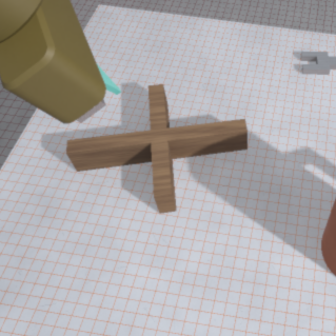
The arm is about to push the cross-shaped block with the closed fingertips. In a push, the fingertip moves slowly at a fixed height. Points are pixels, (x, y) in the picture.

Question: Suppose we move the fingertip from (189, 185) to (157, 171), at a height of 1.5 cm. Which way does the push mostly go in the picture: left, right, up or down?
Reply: left

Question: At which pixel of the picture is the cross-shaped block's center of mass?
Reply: (161, 145)

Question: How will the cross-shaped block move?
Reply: It slides, and turns clockwise by about 20° (seen from above).
